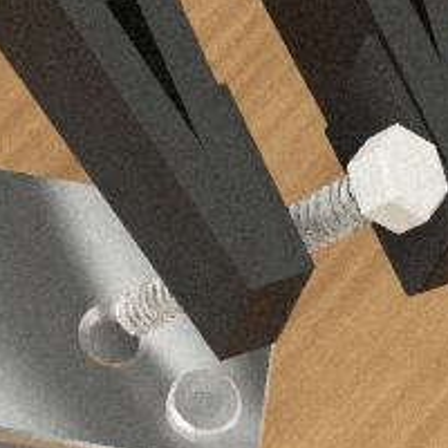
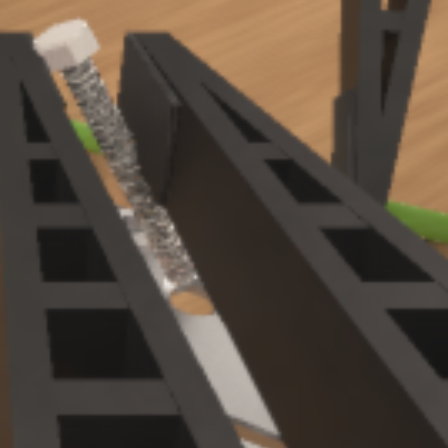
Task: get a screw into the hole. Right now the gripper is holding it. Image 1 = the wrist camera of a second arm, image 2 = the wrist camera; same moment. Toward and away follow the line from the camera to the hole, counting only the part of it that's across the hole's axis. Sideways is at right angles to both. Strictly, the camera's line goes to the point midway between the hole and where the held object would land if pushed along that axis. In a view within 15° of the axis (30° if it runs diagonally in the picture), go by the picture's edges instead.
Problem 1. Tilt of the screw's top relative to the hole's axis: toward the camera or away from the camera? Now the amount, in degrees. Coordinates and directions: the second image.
away, 5°
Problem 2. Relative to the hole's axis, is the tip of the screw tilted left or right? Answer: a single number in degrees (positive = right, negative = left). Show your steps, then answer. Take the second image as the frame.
Tip at (184, 274)
30 mm back along its center line: (66, 47)
If it were straight, that would be at (217, 52)
The difference has a component of 152.2 px left
At about 9.83 px/mm, that's 152.2 / 9.83 = 15.5 mm
Its top leans asin(15.5 / 30) = 31° that way, so its tip points right
So: 31
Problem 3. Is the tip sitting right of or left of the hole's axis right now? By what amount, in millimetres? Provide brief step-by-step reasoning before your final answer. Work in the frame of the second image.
Tip at (184, 274), hole at (193, 294)
Gap along the axis ≈ 2.8 mm
Pushed straight in, it lands at (181, 293)
Its miss has a component of 11.6 px left
Scale that way ≈ 9.56 px/mm
Offset = 11.6 / 9.56 = 1.2 mm
So: left, 1.2 mm
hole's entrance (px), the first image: (115, 333)
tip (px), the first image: (132, 315)
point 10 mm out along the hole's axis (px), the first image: (128, 276)
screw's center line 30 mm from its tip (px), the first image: (395, 180)
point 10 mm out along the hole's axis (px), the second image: (203, 225)
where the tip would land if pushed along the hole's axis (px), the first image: (129, 330)
